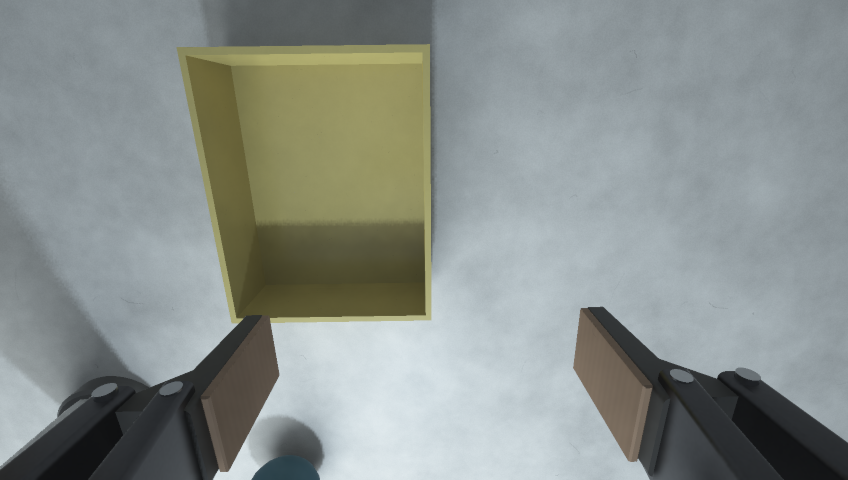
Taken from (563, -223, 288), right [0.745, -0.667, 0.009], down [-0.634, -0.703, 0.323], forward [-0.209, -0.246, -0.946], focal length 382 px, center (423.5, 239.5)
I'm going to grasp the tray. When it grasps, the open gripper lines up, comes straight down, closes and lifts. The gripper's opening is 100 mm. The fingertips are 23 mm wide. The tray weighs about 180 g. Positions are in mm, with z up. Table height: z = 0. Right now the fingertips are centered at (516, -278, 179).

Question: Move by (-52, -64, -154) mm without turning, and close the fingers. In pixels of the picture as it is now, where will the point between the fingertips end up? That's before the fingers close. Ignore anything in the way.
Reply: (428, 319)

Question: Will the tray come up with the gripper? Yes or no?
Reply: No
